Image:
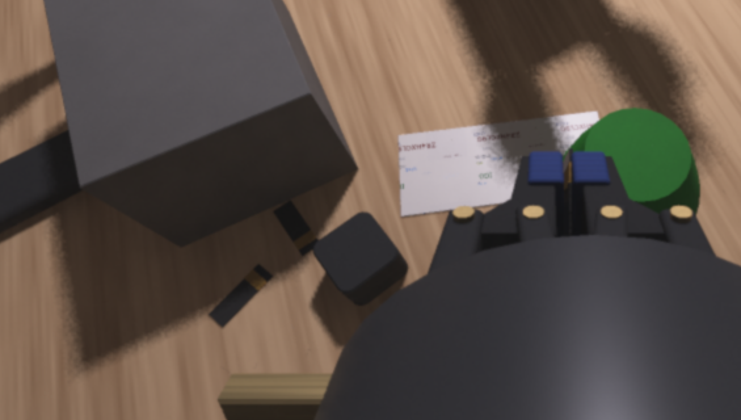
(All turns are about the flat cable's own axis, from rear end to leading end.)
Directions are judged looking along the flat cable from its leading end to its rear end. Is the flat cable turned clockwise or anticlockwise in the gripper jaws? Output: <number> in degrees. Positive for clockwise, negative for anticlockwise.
-9

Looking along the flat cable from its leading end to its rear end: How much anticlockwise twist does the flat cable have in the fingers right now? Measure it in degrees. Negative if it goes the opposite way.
9

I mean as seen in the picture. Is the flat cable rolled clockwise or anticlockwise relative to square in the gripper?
Clockwise
